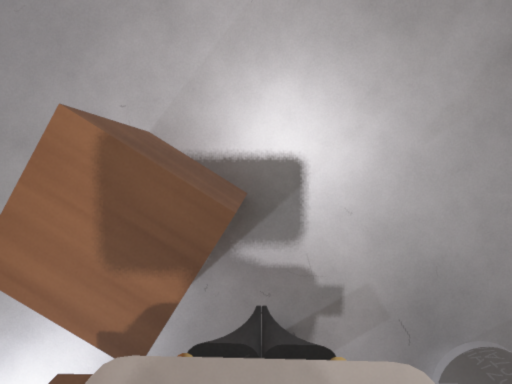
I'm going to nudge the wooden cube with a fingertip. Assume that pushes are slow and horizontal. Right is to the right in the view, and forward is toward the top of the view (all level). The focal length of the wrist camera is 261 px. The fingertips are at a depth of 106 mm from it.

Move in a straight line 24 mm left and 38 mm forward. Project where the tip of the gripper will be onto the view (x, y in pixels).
(199, 218)

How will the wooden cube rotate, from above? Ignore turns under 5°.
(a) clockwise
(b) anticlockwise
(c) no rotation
b
